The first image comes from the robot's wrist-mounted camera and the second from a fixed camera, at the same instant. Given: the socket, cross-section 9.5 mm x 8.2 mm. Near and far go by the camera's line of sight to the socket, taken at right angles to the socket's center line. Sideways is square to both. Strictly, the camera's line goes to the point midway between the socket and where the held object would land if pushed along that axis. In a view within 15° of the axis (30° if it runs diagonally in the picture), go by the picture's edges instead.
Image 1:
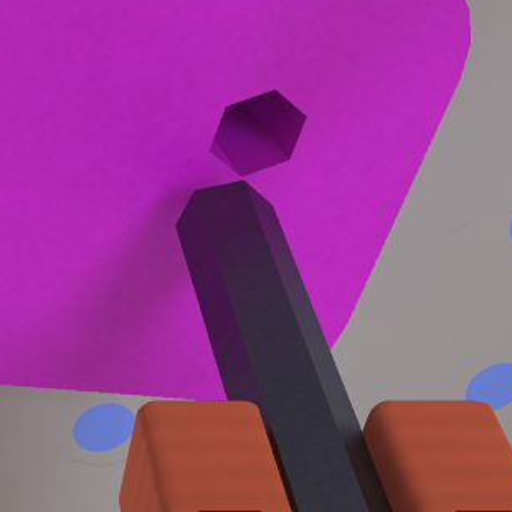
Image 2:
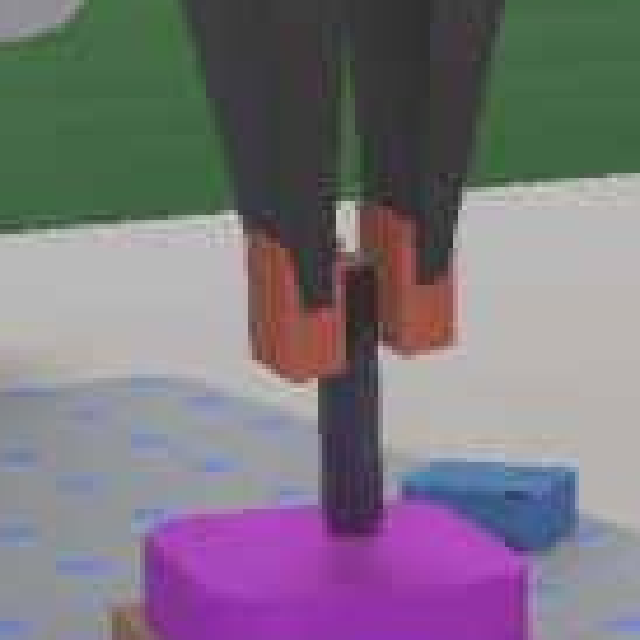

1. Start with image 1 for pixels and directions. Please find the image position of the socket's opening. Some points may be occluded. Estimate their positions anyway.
(258, 133)

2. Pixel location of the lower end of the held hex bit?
(222, 211)

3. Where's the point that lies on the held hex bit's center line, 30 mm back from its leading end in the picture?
(314, 478)

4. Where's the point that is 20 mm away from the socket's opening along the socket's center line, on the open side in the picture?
(355, 257)

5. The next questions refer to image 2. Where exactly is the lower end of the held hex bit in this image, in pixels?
(352, 523)

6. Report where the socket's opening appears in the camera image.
(353, 532)

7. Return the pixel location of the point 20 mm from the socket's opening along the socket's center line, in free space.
(353, 394)

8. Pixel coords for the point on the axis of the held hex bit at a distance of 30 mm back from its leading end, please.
(346, 323)

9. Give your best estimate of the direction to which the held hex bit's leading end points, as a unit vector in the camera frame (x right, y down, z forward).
[0.01, 0.97, 0.25]

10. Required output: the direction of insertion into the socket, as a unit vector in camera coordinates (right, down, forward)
[0.00, 1.00, 0.07]

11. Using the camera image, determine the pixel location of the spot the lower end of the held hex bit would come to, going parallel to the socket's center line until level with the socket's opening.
(352, 544)

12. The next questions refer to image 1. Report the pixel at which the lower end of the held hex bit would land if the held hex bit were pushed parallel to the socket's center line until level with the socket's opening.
(210, 194)

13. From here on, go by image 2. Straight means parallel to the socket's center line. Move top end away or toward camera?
away

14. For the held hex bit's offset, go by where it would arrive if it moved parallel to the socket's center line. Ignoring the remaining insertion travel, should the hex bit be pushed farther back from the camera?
Yes.

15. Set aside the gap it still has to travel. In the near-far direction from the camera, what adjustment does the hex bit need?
Move it farther from the camera.

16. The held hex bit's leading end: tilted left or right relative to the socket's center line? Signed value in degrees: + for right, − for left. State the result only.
1

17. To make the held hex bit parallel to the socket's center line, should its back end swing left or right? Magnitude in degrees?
right, 1°
